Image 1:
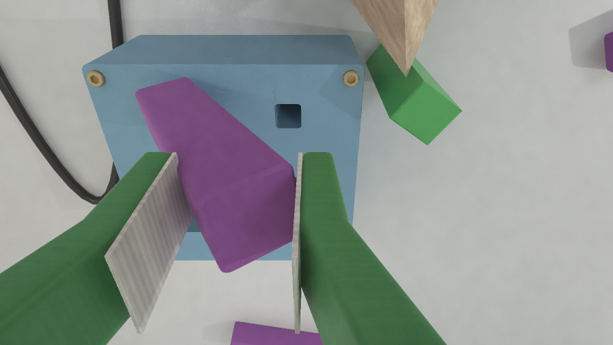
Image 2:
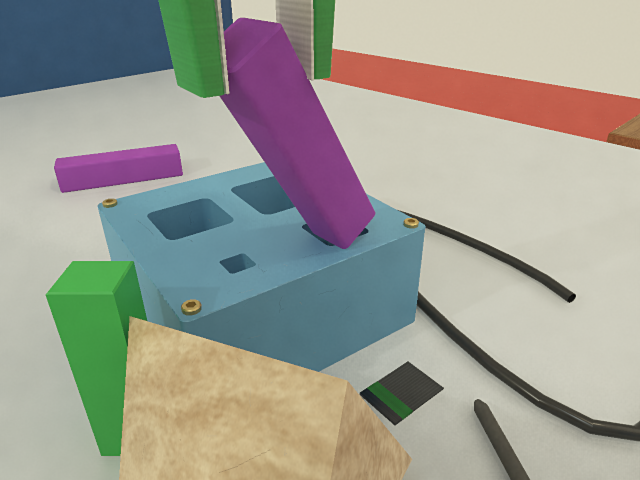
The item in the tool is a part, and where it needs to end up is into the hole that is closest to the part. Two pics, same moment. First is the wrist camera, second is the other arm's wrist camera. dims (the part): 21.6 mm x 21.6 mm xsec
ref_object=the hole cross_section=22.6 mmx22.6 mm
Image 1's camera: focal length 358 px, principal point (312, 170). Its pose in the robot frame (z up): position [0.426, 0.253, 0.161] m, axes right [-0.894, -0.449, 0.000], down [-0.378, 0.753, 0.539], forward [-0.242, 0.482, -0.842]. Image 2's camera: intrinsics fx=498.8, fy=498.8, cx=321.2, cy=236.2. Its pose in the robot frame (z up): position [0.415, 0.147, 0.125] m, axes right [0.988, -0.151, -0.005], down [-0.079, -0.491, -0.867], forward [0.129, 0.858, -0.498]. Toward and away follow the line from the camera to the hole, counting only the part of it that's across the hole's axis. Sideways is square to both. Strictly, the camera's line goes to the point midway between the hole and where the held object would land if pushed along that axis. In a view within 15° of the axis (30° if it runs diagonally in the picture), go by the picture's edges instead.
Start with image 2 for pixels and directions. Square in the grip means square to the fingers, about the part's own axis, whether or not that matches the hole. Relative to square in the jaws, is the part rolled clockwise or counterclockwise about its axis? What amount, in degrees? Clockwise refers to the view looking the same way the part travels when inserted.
Counterclockwise, 9°

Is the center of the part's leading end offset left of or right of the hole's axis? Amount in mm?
Right, 3.8 mm

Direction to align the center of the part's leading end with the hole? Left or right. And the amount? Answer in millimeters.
Left, 3.8 mm

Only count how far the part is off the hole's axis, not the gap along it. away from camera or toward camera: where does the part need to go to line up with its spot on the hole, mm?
away from camera, 4.7 mm

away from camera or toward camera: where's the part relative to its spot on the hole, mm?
toward camera, 4.7 mm

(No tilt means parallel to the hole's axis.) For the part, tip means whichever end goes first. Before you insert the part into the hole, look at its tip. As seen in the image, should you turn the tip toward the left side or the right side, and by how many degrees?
The left side, 21 degrees

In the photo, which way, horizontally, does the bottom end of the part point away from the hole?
Right

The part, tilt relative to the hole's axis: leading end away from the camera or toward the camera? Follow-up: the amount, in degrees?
Away, 23°

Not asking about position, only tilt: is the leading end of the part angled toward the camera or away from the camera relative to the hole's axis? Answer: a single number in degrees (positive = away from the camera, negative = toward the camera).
+23

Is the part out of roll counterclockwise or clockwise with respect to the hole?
Counterclockwise

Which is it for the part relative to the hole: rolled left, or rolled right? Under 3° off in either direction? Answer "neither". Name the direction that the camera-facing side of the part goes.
Right
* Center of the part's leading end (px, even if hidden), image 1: (170, 108)
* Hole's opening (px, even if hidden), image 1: (178, 116)
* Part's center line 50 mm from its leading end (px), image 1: (204, 152)
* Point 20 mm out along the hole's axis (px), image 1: (161, 137)
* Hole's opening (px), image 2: (335, 228)
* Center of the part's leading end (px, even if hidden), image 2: (344, 223)
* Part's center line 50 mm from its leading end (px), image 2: (294, 140)
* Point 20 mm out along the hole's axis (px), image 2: (335, 187)
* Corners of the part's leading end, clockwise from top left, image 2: (342, 199), (375, 214), (346, 249), (313, 232)
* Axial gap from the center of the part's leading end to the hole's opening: 5.3 mm
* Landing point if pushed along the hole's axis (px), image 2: (343, 234)
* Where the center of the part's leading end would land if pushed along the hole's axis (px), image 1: (174, 103)
